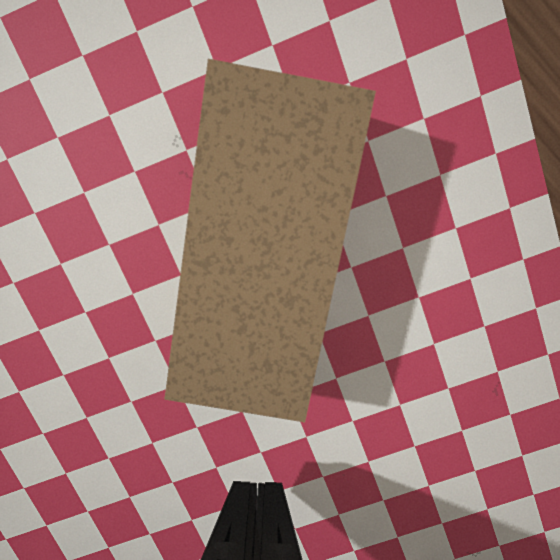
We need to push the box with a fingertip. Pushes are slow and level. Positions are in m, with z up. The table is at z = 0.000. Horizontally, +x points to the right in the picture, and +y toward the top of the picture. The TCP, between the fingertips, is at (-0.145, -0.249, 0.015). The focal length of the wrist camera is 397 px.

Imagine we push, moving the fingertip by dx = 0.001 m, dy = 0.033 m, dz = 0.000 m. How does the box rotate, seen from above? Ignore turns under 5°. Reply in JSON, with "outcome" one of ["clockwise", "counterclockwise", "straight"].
{"outcome": "straight"}

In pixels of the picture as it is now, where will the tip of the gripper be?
(259, 375)

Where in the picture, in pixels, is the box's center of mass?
(263, 251)

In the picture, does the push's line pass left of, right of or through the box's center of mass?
Through it
